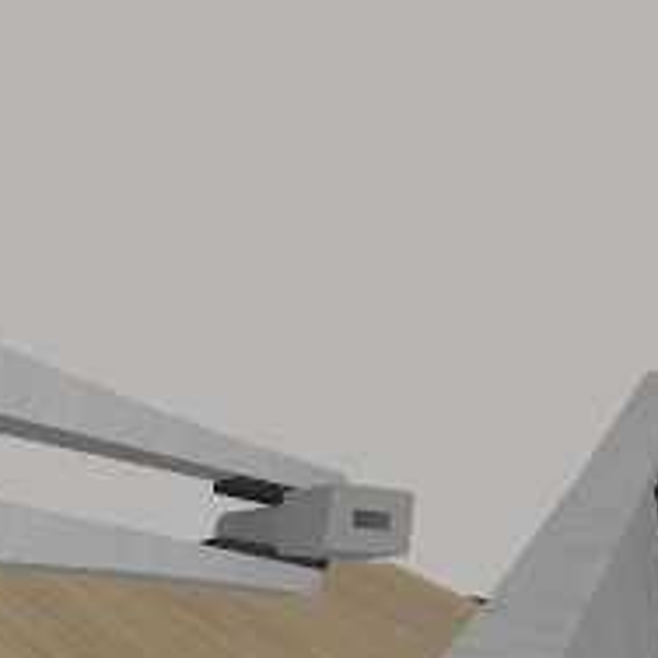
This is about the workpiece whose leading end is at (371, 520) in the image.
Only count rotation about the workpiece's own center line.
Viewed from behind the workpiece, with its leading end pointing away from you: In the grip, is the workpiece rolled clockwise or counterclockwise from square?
Clockwise
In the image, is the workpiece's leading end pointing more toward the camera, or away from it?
Toward
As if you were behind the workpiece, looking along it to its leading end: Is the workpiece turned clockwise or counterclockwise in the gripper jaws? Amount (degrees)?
Clockwise, 7°
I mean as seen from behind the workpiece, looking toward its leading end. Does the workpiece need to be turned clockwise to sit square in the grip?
No
